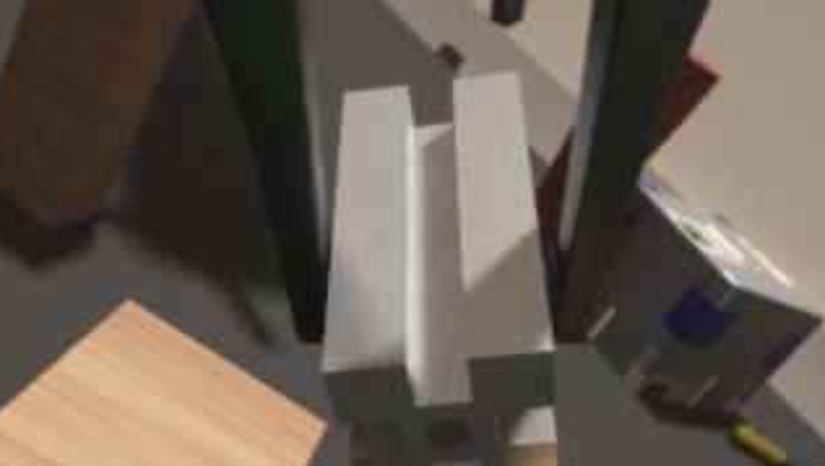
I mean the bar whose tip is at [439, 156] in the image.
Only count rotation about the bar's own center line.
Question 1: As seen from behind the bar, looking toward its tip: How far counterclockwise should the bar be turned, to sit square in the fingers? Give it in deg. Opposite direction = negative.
-8
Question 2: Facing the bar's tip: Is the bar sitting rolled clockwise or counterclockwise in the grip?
Clockwise
